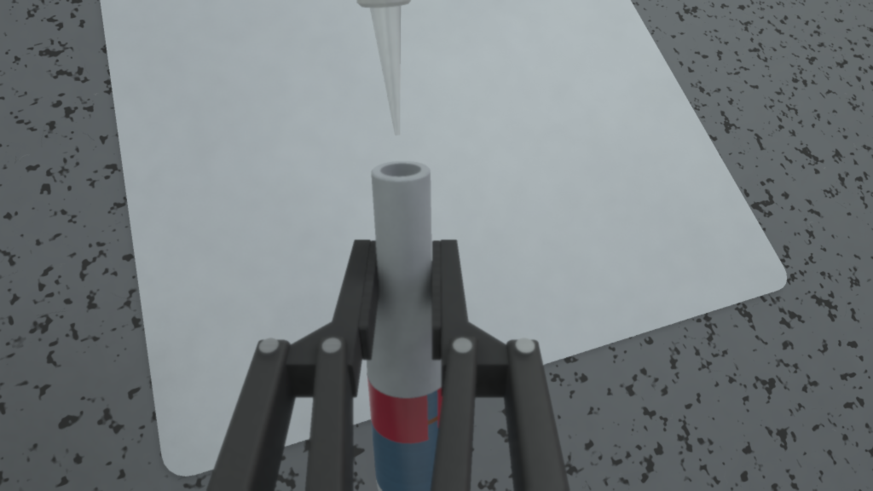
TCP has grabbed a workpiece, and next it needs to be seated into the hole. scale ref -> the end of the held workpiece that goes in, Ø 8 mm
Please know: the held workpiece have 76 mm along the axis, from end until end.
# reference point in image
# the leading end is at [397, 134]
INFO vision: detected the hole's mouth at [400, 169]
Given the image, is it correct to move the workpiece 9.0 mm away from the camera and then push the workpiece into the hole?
Not yet. That move goes the wrong way. Tilt the workpiece's tail end 2.8° right and 2.7° away from the camera, pivoting on its leading end. Move the workpiece 9.0 mm towards the camera. Then push it straight in.
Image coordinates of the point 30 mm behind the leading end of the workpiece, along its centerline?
[386, 20]
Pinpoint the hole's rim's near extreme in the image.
[401, 176]
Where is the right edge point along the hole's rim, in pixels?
[421, 169]
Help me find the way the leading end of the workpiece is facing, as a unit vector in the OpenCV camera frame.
[0.06, 0.87, 0.49]
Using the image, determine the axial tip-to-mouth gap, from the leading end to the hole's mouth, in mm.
7.4 mm
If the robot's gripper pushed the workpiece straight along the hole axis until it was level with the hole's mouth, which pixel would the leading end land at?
[398, 159]
